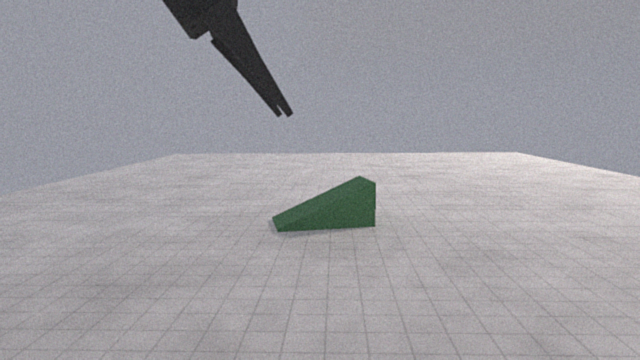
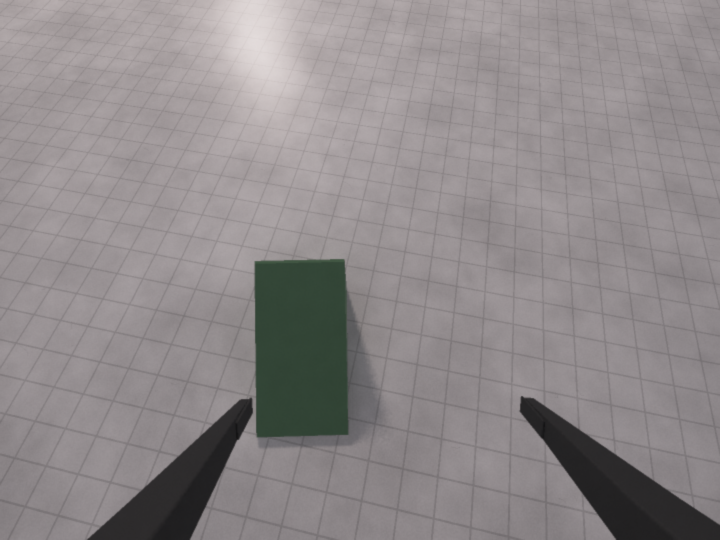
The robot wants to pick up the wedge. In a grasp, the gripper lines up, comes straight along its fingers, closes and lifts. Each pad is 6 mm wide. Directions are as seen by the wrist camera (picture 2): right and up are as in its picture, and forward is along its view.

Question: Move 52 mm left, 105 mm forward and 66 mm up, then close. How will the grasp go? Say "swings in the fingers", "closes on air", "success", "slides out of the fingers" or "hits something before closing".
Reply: closes on air

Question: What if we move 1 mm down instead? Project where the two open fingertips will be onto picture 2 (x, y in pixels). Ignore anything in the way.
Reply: [252, 408] and [520, 406]

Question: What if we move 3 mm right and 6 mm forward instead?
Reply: [264, 398] and [519, 397]
